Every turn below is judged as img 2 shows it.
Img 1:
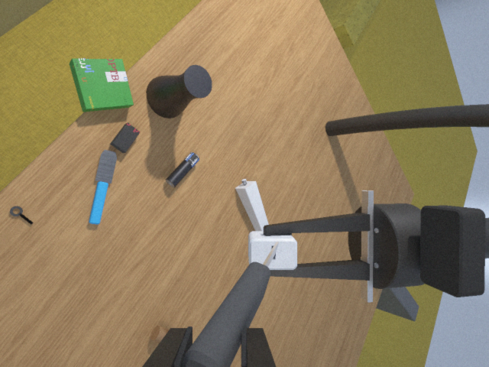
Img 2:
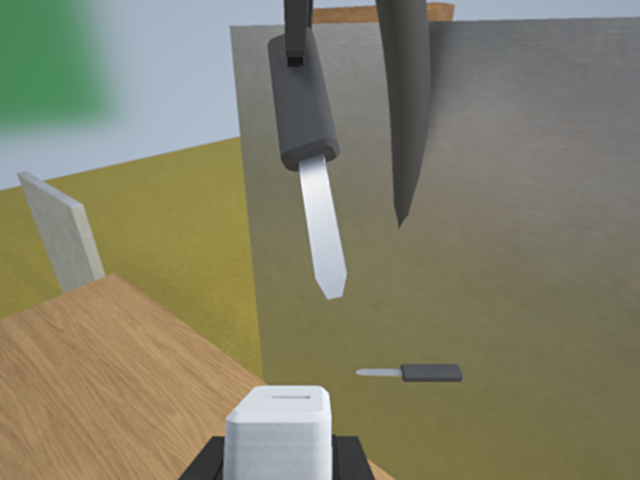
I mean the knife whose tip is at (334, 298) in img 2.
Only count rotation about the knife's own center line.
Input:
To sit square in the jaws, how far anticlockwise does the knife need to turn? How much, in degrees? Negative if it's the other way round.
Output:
-15
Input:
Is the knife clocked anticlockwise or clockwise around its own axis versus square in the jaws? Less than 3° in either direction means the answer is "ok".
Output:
anticlockwise
